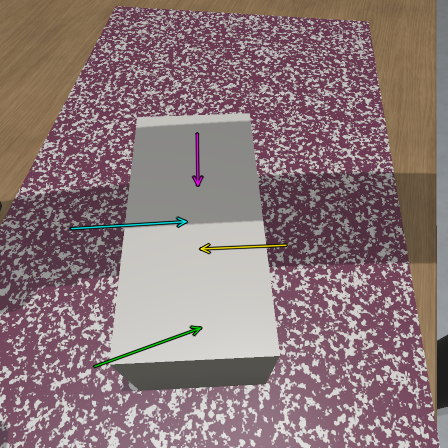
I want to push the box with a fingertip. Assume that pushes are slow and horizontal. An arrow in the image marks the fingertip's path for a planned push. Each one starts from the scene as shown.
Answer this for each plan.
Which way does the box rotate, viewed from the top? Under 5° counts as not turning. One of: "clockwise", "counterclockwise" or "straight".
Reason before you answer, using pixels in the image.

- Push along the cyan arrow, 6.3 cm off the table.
Center of mass: (198, 243)
Path: (71, 228) to (185, 221)
The line of the push goes through the center of mass.
That leaves almost no lever to turn it.
Answer: straight

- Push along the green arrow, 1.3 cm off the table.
Center of mass: (198, 243)
Path: (94, 366) to (200, 328)
Looking along the push, its line passes 4.6 cm right of the center of mass.
Pushing on the right turns it counterclockwise.
Answer: counterclockwise
